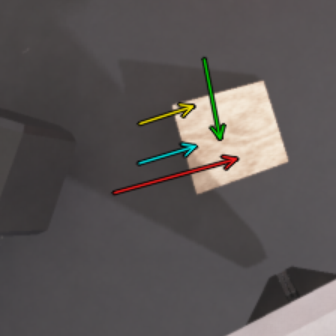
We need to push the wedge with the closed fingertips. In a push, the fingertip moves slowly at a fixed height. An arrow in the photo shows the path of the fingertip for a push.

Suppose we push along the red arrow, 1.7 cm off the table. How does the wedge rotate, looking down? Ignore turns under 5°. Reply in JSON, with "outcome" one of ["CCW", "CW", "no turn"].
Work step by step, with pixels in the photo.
The push goes from [114, 192] to [235, 159].
In the photo, it goes mostly right.
The center of mass is at [220, 137].
The push's line passes below the center of mass.
Pushing right, below the center of mass, turns it counterclockwise.
Answer: {"outcome": "CCW"}
